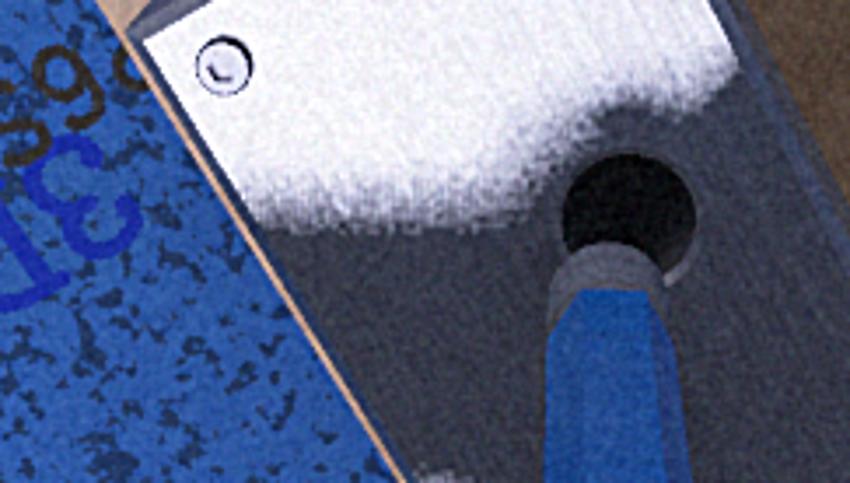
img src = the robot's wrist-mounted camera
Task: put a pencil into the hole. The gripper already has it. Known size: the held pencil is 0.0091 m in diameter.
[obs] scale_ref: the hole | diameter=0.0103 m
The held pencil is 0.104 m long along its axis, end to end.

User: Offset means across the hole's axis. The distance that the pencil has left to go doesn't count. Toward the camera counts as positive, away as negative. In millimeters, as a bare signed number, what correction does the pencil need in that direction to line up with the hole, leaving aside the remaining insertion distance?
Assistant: 4.7
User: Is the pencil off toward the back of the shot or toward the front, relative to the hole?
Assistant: Toward the back
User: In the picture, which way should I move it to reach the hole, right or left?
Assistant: right
